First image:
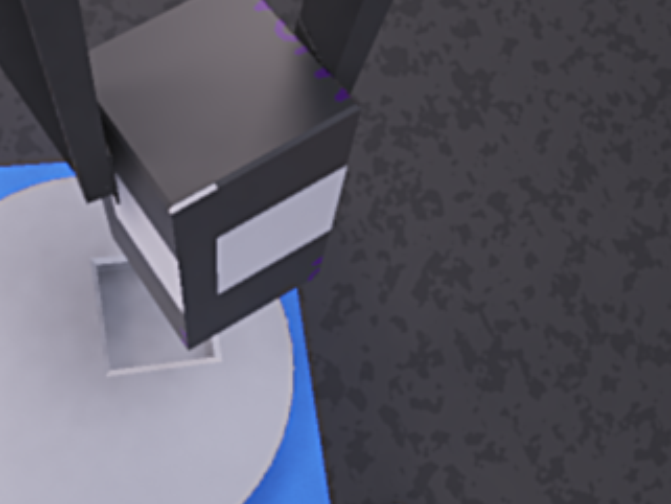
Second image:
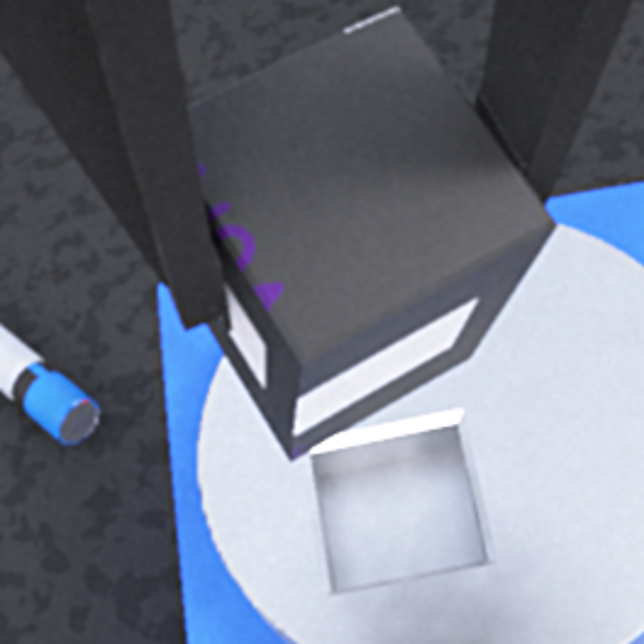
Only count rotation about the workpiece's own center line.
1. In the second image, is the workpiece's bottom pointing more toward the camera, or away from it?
away
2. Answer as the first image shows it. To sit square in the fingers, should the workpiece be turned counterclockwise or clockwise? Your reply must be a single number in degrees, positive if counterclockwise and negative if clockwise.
-10
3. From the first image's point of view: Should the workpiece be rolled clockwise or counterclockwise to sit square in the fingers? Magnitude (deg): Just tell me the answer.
clockwise, 10°
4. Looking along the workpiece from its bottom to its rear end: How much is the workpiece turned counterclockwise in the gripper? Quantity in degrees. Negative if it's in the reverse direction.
-10
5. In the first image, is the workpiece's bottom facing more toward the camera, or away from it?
away
